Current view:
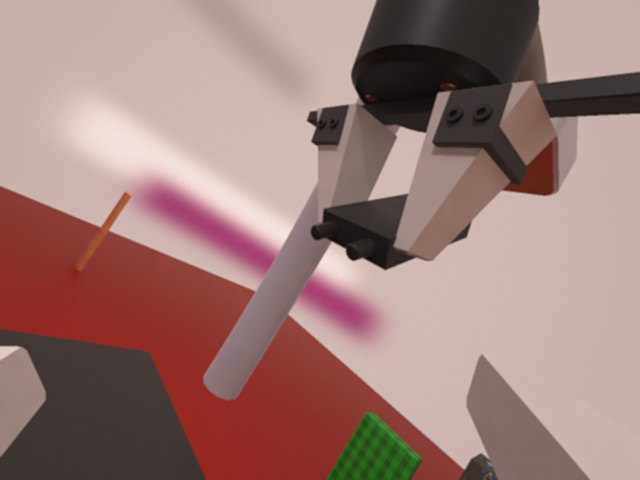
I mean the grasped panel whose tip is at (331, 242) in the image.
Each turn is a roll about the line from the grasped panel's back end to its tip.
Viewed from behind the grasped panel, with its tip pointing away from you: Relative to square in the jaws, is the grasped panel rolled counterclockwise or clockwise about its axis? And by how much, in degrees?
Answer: Counterclockwise, 7°
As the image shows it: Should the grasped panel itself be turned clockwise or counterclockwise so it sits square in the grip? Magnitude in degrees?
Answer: Counterclockwise, 7°
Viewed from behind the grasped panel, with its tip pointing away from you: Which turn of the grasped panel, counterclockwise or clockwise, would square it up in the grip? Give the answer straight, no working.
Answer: Clockwise
